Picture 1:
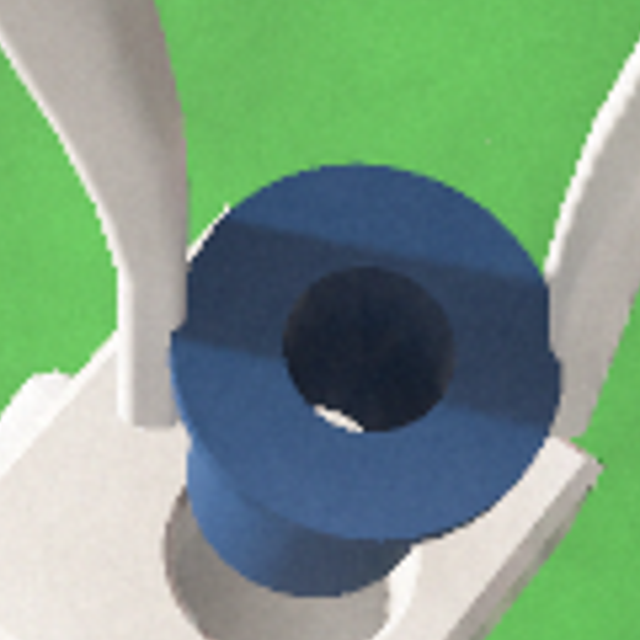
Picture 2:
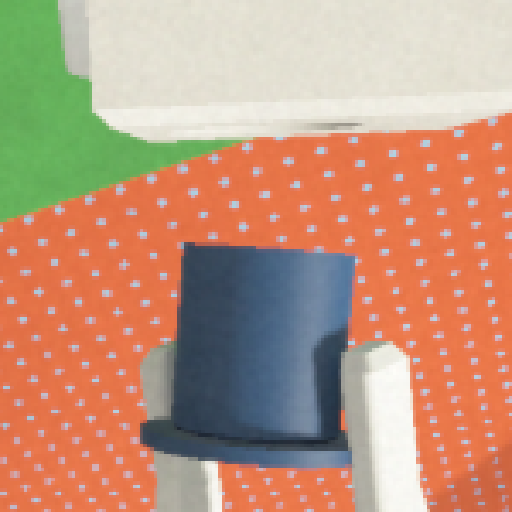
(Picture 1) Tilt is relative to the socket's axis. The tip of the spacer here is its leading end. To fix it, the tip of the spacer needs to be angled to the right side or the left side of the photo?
It needs to be angled to the right side.
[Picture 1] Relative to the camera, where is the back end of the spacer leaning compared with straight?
Toward the camera
